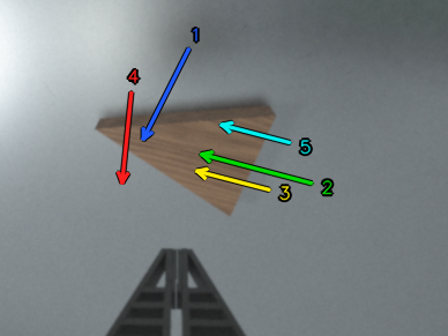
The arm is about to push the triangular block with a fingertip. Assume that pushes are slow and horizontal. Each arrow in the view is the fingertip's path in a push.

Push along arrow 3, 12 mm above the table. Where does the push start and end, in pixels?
From (269, 189) to (197, 171)

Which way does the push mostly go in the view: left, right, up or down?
left

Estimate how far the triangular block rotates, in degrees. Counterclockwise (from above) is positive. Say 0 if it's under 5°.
-21
